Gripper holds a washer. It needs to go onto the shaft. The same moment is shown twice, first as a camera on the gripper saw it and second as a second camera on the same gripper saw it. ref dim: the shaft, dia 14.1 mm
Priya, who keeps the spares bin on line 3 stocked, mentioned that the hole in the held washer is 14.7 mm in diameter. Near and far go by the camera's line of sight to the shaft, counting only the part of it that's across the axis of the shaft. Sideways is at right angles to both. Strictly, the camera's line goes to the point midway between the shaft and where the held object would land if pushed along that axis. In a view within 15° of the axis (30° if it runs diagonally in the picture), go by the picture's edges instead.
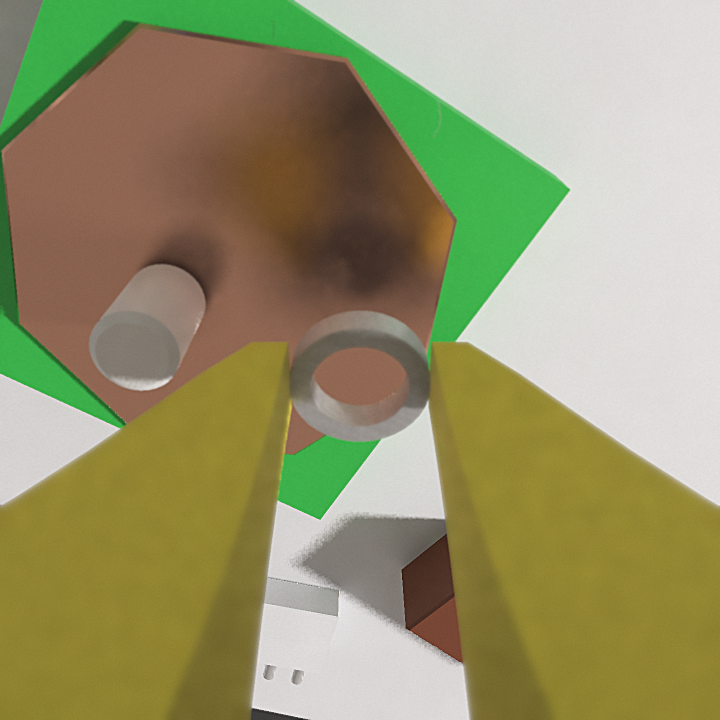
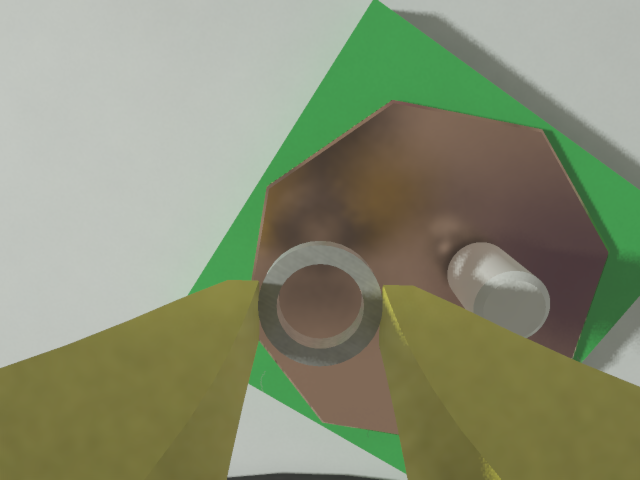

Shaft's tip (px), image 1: [132, 356]
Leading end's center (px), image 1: [359, 368]
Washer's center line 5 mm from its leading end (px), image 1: [360, 387]
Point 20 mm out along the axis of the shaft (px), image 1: [86, 429]
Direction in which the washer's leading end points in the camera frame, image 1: [0.00, -0.57, 0.82]
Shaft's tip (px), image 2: [514, 310]
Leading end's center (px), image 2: [320, 298]
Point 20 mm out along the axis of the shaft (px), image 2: [565, 364]
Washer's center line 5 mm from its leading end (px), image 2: [320, 306]
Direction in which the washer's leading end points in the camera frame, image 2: [0.00, -0.15, 0.99]
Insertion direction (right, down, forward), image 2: [0.00, -0.26, 0.97]
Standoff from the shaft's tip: 1 mm
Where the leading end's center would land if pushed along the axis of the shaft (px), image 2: [320, 296]
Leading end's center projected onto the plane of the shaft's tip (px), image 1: [359, 364]

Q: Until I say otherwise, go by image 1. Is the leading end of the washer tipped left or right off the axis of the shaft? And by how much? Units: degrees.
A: Left, 2°

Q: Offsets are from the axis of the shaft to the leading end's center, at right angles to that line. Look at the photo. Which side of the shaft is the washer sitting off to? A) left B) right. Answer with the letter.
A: B

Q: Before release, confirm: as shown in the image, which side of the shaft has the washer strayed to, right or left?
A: Right

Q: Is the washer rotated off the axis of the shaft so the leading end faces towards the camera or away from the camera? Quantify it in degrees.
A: Towards, 6°

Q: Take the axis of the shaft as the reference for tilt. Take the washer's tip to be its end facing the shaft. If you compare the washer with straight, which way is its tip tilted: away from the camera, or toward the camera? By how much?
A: Toward the camera, 6 degrees

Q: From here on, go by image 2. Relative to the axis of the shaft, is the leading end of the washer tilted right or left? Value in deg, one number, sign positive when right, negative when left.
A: -3

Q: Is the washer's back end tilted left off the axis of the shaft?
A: No
